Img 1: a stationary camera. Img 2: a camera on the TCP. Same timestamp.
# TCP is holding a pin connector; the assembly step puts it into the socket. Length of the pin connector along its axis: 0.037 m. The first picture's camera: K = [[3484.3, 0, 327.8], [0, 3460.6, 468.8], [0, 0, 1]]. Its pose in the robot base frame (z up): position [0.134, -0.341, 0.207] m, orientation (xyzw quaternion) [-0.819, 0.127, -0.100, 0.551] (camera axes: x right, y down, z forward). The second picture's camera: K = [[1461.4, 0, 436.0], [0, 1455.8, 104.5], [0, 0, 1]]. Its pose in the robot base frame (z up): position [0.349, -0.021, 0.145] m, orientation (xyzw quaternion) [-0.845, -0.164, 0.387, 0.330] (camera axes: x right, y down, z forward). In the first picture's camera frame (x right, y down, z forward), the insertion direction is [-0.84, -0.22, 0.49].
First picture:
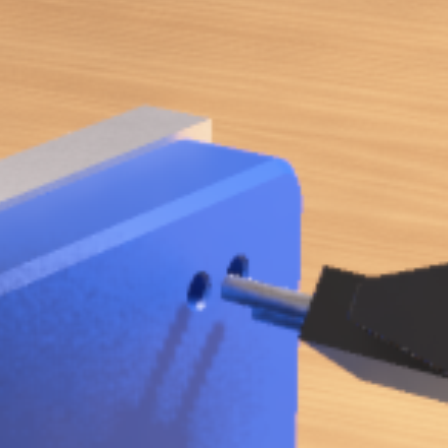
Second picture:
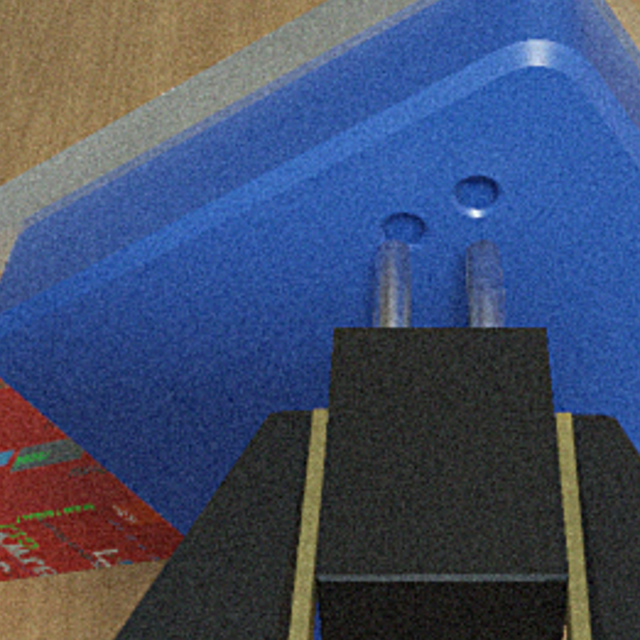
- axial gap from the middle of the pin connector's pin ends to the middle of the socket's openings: 4.0 mm
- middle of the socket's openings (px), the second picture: [440, 214]

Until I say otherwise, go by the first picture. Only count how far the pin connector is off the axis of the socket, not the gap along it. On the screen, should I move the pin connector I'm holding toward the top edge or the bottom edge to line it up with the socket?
top

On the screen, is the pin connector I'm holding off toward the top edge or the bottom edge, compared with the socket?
bottom
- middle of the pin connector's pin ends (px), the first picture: [243, 297]

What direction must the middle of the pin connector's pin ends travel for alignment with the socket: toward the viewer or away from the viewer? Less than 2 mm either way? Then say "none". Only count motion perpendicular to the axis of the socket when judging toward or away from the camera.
none

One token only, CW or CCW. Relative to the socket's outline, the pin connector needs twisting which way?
CCW

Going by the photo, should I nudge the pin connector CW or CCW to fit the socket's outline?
Nudge it 33.4° CCW.
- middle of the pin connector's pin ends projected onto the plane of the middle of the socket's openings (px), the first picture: [214, 291]
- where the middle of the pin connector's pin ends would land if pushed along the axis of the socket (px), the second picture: [438, 224]
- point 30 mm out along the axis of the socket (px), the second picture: [437, 473]
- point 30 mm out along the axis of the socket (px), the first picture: [438, 333]
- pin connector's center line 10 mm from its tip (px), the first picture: [315, 316]
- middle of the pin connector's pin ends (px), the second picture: [438, 253]
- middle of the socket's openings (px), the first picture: [218, 282]
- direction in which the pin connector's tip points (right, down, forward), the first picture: [-0.84, -0.24, 0.48]
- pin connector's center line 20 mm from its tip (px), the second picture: [440, 425]
